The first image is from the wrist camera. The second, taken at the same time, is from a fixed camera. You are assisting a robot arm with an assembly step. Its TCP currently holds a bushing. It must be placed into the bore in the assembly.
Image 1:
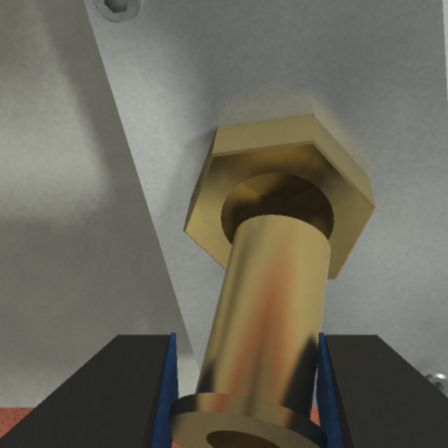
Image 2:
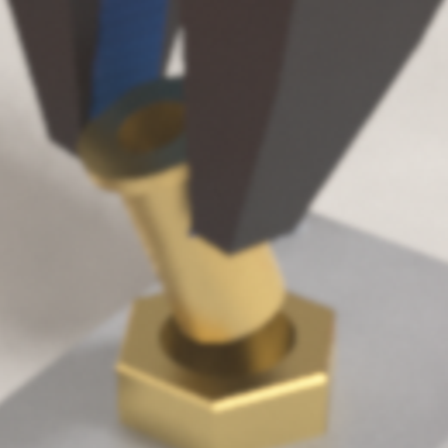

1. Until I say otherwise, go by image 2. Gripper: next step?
Tilt the bushing's tail end 18.0° to the right and 6.2° away from the viewer, pivoting on its tip. Then slide it straight in.
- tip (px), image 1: x=282, y=244
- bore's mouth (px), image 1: x=277, y=220
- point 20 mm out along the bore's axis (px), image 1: x=274, y=315
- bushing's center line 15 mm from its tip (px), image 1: x=264, y=340
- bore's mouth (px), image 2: x=227, y=336
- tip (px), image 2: x=230, y=301
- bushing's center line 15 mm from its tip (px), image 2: x=191, y=210
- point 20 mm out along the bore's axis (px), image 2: x=225, y=199
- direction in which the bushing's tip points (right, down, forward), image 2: [0.33, 0.65, 0.68]
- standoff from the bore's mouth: 5.7 mm
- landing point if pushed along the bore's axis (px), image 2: x=231, y=339
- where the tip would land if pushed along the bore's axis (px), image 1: x=282, y=221
